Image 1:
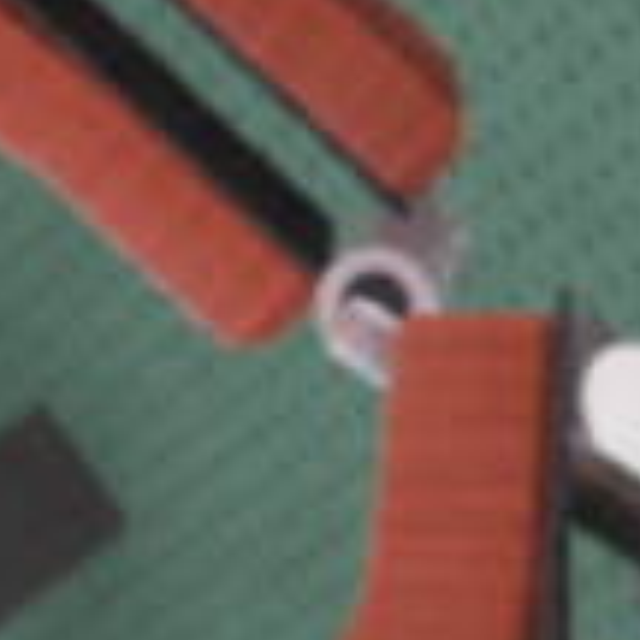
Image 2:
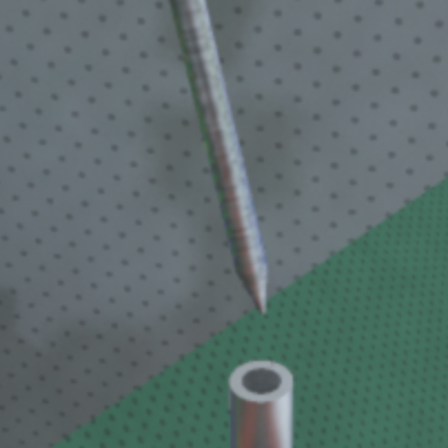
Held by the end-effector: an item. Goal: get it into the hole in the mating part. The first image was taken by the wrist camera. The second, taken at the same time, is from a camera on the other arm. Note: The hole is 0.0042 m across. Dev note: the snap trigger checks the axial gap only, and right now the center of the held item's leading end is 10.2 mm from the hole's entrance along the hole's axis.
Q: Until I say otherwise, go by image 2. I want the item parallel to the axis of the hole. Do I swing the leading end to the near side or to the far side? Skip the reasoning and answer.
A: Far side

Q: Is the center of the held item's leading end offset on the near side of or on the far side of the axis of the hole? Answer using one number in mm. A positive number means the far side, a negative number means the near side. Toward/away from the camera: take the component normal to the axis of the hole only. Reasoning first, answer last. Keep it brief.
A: Leading end at [262, 312], hole at [261, 380]
Gap along the axis ≈ 10.2 mm
Pushed straight in, it lands at [262, 391]
Its miss has a component of 10.9 px to the near side
Scale that way ≈ 6.27 px/mm
Offset = 10.9 / 6.27 = 1.7 mm
Answer: -1.7

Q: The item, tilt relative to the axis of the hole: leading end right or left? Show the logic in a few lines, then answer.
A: Leading end at [262, 312]
30 mm back along its center line: [191, 20]
If it were straight, that would be at [261, 38]
The difference has a component of 71.9 px left
At about 11.07 px/mm, that's 71.9 / 11.07 = 6.5 mm
Its tail end leans asin(6.5 / 30) = 13° that way, so its leading end points right
Answer: Right
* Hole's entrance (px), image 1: [375, 306]
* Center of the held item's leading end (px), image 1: [334, 316]
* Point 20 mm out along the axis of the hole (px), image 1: [344, 369]
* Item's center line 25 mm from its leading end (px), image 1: [457, 398]
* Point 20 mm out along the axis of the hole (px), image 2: [261, 220]
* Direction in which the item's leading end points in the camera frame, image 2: [0.21, 0.92, 0.33]
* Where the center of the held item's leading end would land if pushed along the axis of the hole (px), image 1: [351, 287]
